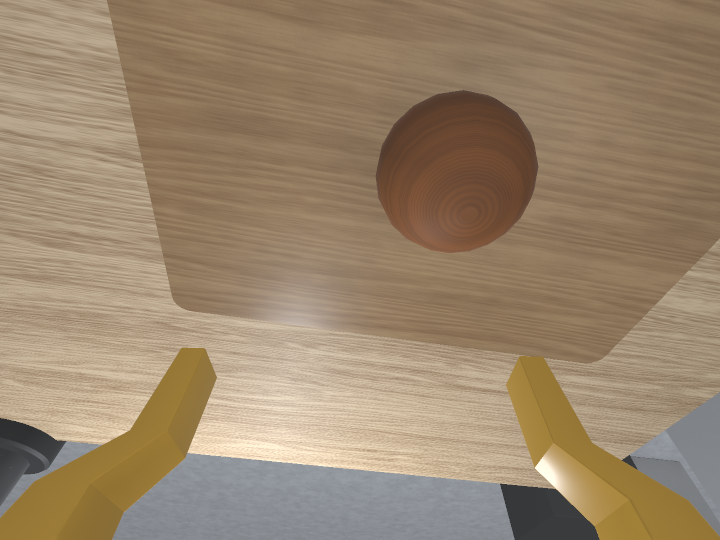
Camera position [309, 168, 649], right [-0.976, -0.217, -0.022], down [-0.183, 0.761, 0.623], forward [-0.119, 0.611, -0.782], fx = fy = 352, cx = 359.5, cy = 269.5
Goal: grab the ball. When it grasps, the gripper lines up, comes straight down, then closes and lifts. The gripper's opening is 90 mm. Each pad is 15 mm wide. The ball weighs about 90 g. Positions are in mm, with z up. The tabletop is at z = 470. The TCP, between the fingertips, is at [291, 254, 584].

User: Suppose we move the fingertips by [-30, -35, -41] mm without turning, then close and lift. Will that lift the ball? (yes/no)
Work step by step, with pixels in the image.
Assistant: Open fingertips: [340, 216] and [605, 221]
Their height above the table: 73 mm
Way in: clear.
Between the pads: nothing. They close 7 mm short of it.
Answer: no

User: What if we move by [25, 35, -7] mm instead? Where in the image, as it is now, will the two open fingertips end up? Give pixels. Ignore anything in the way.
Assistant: [152, 395] and [398, 401]

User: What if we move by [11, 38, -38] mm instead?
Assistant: [220, 340] and [421, 345]

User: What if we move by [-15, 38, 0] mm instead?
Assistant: [257, 431] and [500, 437]
